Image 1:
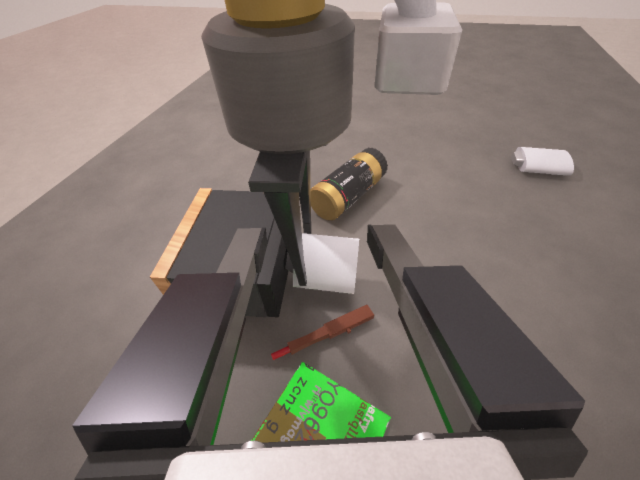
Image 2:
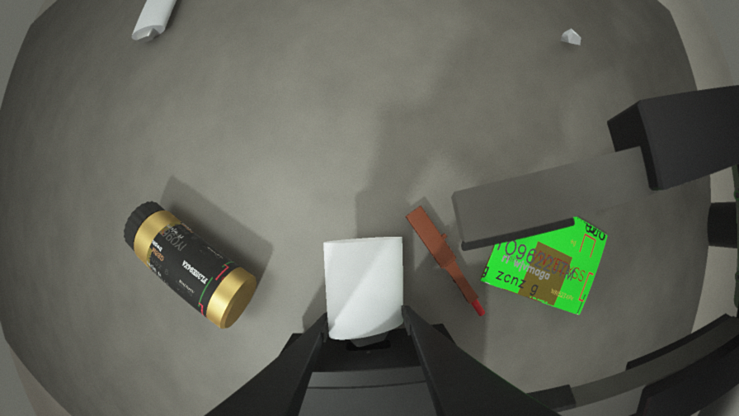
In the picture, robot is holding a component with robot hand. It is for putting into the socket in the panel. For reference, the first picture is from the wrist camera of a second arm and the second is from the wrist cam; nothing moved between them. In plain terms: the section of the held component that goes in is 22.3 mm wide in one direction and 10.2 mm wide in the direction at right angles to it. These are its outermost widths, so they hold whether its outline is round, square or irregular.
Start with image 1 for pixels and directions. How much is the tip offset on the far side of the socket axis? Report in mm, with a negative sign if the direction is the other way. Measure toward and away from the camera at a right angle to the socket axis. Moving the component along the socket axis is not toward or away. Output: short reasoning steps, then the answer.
Image 1: tip at (287, 258), socket at (286, 256)
Image 2: tip at (368, 341), socket at (368, 344)
Let g be the gap along the axis, d the offset away from image 1's camera, and s the offset downward in image 1
s ≈ 1.9 mm
In image 1 it looks 1.1 mm out along the axis: 0.98 g + 0.19 d = 1.1
In image 2 it looks 0.1 mm across the axis (right is positive): -0.59 d + 0.81 s = 0.1
Solving: g = 0.6 mm, d = 2.4 mm
=> 2.4

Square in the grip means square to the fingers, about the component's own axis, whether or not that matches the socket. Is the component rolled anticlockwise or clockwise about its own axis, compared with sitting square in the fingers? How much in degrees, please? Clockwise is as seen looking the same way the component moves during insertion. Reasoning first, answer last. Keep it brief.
Across its tip, its midline runs from (286, 268) to (289, 248)
Square in the fingers, that would run from (285, 266) to (289, 250)
So it's rolled about 30° anticlockwise
=> 30° anticlockwise

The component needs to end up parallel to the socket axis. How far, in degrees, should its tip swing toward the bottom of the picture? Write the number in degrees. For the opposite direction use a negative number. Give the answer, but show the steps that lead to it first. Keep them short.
Tip at (287, 258)
50 mm back along its center line: (348, 265)
If it were straight, that would be at (348, 262)
The difference has a component of 3.0 px toward the bottom of the picture
At about 1.25 px/mm, that's 3.0 / 1.25 = 2.4 mm
Its back end leans asin(2.4 / 50) = 3° that way, so its tip points toward the top of the picture
=> 3

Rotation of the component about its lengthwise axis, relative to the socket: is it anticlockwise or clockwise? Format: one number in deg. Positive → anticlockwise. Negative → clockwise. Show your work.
Across its tip, its midline runs from (286, 268) to (289, 248)
Matched to the socket, that would run from (285, 266) to (289, 250)
So it's rolled about 29° anticlockwise
=> 29
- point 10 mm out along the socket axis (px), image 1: (298, 256)
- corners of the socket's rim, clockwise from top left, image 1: (288, 240), (289, 249), (284, 271), (283, 263)
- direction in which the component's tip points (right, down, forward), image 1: [-0.99, -0.10, 0.11]
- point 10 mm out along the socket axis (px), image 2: (367, 328)
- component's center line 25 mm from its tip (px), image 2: (367, 298)
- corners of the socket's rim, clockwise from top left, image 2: (347, 341), (389, 338), (391, 347), (346, 350)
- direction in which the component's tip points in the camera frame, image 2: [0.03, 1.00, -0.02]
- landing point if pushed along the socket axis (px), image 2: (368, 342)
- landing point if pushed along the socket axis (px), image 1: (287, 258)

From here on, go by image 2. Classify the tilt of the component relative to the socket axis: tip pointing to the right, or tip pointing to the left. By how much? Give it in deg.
3° left
